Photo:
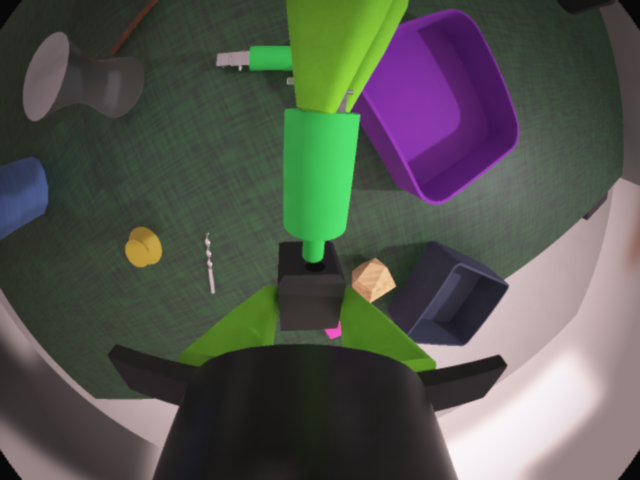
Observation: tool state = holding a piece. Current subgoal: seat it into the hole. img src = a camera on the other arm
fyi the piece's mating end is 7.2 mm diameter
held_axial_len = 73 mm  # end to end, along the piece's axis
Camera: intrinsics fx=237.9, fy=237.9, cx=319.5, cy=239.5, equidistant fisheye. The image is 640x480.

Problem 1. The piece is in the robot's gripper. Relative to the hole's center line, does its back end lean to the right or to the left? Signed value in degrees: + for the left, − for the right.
0
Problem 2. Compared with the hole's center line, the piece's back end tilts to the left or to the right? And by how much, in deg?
0 degrees
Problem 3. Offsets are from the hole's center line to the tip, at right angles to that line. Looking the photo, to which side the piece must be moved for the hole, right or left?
Right
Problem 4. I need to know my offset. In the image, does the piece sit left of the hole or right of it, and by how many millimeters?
Left of it, 0.9 mm
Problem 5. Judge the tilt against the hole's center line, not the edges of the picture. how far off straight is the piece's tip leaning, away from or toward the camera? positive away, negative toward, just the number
+3°
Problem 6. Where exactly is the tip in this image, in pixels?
[312, 256]
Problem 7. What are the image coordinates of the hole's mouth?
[314, 265]
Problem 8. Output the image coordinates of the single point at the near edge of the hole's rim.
[314, 271]
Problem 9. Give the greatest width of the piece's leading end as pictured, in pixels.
21
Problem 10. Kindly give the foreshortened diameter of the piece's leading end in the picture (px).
13
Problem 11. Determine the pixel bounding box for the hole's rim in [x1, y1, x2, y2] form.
[304, 259, 325, 271]
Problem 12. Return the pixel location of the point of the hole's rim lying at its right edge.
[325, 266]
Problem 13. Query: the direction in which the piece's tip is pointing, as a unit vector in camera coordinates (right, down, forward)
[-0.07, 0.83, 0.55]
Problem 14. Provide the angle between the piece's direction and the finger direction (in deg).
8
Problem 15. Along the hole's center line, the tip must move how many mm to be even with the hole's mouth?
4.7 mm
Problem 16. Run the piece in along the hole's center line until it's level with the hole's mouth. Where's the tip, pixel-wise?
[312, 267]
